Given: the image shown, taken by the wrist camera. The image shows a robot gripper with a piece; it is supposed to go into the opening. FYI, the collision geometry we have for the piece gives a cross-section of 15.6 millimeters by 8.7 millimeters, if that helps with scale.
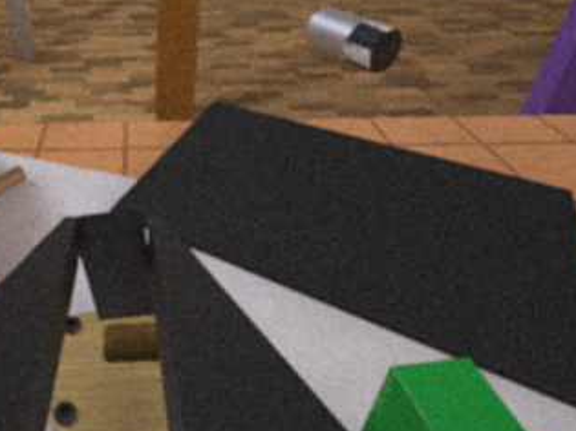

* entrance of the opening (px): [135, 341]
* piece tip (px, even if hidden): [128, 305]
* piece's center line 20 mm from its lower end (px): [115, 253]
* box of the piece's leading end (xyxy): [101, 291, 155, 319]
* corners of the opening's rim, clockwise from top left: [102, 324], [165, 321], [170, 360], [102, 363]
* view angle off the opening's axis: 34°
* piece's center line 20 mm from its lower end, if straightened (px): [126, 252]
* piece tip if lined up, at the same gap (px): [134, 290]
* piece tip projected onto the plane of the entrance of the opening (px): [129, 357]
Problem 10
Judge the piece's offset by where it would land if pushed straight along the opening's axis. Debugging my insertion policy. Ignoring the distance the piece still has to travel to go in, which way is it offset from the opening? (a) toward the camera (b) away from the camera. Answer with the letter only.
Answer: a
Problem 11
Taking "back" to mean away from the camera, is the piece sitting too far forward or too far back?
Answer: too far forward
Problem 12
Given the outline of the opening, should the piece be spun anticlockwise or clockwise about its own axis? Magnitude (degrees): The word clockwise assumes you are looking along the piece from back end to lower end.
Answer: anticlockwise, 1°
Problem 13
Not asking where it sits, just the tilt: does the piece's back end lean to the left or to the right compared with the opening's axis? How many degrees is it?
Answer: left, 7°
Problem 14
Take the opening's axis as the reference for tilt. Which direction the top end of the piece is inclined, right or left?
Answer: It is inclined to the left.
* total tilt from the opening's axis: 7°
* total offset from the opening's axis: 5 mm
